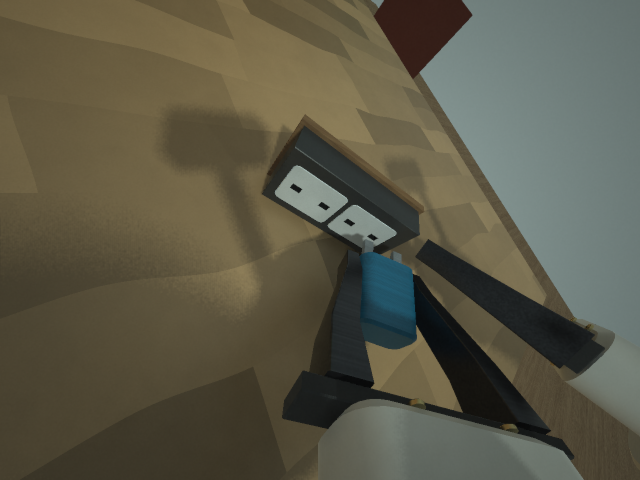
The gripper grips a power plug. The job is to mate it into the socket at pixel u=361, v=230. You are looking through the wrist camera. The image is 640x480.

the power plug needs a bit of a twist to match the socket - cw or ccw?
cw
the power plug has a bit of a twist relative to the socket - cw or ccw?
ccw
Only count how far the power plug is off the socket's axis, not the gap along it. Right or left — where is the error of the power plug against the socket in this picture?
Right
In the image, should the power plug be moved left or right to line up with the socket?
Left
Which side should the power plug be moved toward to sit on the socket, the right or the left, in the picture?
left
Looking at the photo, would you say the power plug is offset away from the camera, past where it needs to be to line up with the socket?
Yes
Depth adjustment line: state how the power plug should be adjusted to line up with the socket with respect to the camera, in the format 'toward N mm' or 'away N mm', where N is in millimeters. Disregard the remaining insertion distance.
toward 5.3 mm
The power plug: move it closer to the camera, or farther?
Closer
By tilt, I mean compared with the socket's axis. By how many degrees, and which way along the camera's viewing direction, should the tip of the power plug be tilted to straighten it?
5° toward the camera
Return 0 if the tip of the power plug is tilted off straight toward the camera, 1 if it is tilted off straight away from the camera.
1
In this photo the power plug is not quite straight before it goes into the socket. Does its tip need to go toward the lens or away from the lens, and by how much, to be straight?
Toward the lens, 5°
